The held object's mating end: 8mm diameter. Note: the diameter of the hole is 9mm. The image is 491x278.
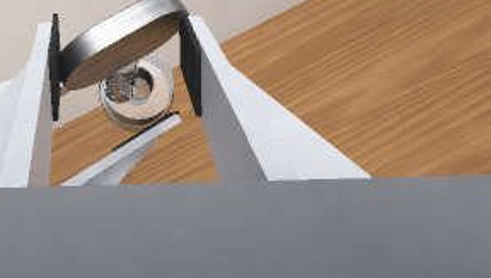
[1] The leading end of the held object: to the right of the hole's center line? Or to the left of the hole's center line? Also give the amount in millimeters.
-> 5.7 mm left

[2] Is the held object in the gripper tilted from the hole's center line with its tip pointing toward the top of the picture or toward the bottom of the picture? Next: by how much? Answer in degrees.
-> 7.1° down

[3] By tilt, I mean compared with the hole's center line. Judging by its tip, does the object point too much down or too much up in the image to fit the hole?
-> down

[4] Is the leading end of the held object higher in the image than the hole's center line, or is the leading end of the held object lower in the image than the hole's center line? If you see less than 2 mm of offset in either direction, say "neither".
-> lower

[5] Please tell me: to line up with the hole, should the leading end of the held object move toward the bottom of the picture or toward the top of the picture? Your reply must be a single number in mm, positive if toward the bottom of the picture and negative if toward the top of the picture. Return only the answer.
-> -5.9
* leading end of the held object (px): [119, 88]
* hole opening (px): [137, 82]
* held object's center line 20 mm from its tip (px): [120, 63]
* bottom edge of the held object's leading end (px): [119, 103]
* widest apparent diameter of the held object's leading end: 31 px
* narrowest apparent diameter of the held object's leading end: 30 px
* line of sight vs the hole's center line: 9.3°
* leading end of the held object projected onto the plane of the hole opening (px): [118, 103]
